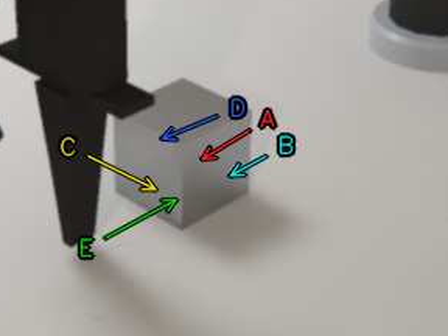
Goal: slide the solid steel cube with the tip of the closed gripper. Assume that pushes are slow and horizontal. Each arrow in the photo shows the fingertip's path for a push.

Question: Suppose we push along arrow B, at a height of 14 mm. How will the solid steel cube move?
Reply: It slides, and turns clockwise by about 20° (seen from above).
